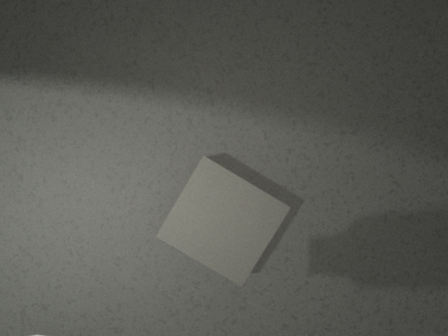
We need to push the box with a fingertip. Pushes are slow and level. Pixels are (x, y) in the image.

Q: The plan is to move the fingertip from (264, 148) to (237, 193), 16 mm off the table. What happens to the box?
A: It slides along with almost no turn.
